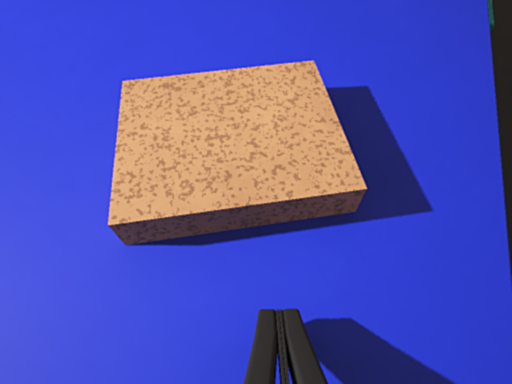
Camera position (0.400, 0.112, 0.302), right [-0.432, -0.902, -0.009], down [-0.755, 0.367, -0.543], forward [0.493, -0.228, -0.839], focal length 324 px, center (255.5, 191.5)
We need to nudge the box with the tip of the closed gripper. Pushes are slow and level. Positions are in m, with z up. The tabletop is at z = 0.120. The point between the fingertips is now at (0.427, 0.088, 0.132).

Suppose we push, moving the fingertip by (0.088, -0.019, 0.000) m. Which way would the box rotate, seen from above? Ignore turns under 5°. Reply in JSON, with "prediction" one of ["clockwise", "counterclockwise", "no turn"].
{"prediction": "no turn"}
